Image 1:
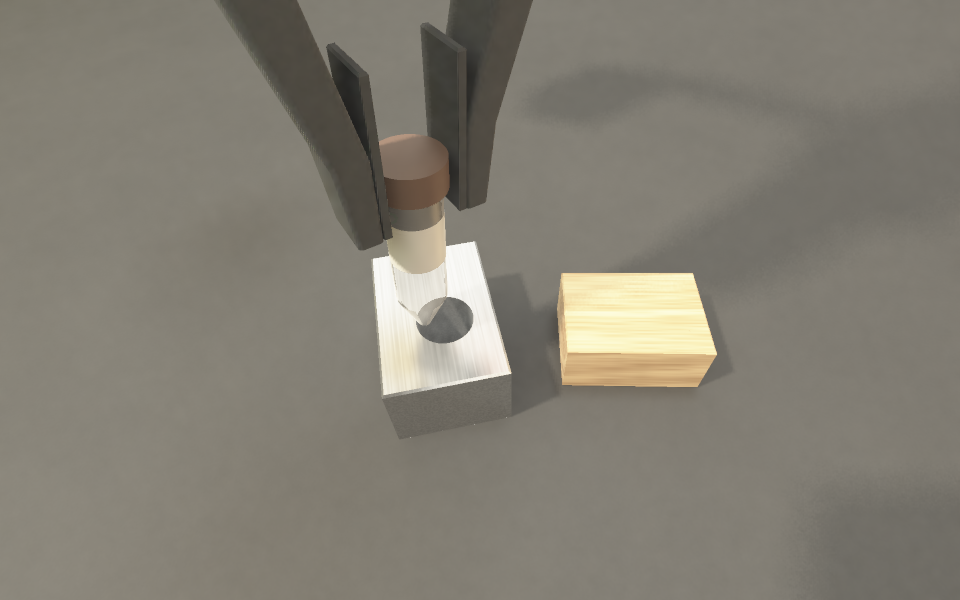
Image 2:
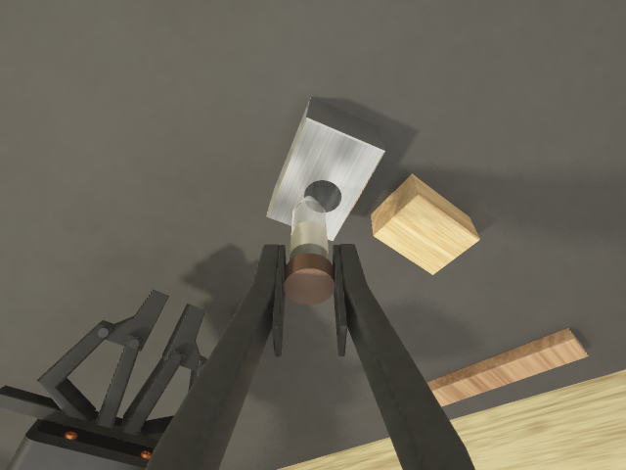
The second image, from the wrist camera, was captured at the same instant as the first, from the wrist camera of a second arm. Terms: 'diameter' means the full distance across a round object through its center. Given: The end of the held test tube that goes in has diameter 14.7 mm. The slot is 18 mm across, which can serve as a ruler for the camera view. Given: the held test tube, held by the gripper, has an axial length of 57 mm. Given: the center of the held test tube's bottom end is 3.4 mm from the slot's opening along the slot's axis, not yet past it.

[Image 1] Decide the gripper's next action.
Swing the held test tube's rear end 4 degrees left, pivoting on its tip. Move the held test tube 6 mm right and 2 mm to the far side. Then guide it straight in.
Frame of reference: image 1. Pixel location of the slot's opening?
(444, 319)
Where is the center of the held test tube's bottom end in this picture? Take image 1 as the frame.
(424, 320)
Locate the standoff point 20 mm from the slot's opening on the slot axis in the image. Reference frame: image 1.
(437, 277)
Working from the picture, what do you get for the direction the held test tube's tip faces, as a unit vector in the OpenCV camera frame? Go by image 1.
[-0.02, 0.66, 0.75]
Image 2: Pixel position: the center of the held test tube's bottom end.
(309, 199)
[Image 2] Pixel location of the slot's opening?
(322, 197)
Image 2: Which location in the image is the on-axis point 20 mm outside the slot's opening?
(320, 221)
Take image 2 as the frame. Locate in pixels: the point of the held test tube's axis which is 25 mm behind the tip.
(309, 231)
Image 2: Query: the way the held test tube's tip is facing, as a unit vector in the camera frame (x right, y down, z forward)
[-0.01, -0.61, 0.79]
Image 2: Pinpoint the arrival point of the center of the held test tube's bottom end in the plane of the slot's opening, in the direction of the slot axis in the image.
(309, 195)
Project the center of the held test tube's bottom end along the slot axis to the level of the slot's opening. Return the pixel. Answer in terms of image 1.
(426, 327)
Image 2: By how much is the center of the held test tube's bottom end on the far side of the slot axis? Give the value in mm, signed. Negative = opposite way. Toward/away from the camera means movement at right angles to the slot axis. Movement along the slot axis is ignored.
0
